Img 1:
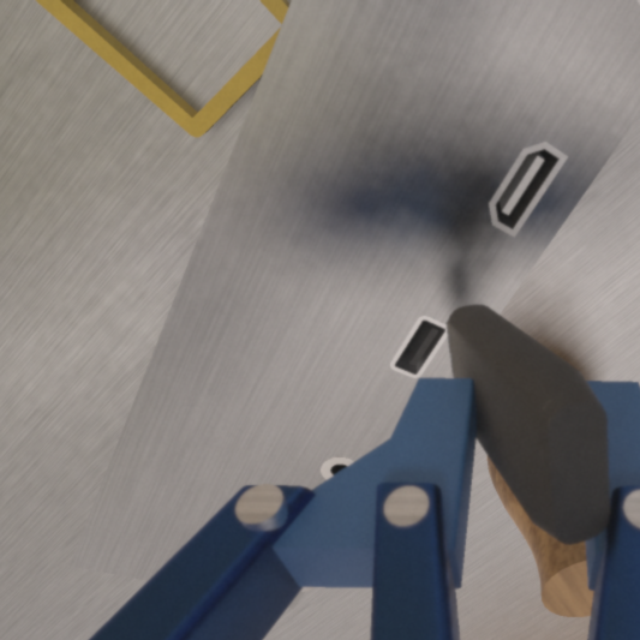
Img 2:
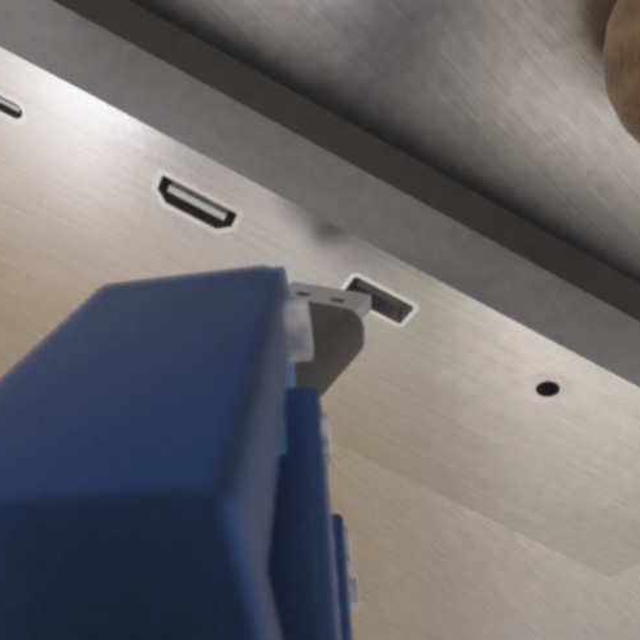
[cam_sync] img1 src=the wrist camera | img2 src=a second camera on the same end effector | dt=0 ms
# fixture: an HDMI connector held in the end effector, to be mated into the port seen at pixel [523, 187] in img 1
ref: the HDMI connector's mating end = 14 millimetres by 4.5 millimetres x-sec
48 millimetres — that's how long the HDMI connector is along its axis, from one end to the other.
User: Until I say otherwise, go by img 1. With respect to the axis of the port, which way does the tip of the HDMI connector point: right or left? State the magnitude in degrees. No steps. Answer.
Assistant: 15° left
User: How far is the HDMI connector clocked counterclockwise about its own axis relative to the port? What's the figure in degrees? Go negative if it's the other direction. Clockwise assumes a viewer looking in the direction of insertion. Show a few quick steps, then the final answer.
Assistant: Across its tip, its midline runs from [448, 349] to [473, 345]
Matched to the port, that would run from [449, 342] to [472, 352]
So it's rolled about 34° counterclockwise
Answer: +34
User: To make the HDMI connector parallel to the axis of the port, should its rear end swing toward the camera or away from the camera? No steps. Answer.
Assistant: away
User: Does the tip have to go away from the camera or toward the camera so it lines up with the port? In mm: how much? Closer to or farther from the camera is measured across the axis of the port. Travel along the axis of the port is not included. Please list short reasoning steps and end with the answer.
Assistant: Img 1: tip at [461, 347], port at [523, 187]
Img 2: tip at [331, 299], port at [195, 205]
Let g be the gap along the axis, d the offset away from img 1's camera, and s the offset to the right in img 1
s ≈ -15.9 mm
In img 1 it looks 20.6 mm out along the axis: 0.34 g + 0.91 d + 0.22 s = 20.6
In img 2 it looks 0.7 mm out along the axis: 0.58 g - 0.61 d - 0.54 s = 0.7
Solving: g = 10.2 mm, d = 22.7 mm
Answer: 22.7 mm toward
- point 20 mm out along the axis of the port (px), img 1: [542, 234]
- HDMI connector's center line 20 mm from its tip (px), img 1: [496, 384]
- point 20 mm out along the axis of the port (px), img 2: [154, 270]
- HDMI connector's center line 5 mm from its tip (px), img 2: [318, 311]
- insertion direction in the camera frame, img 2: [0.21, -0.60, 0.77]
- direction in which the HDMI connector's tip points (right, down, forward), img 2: [0.50, -0.37, 0.78]
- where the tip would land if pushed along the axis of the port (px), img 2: [340, 264]
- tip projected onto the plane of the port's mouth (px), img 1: [458, 317]
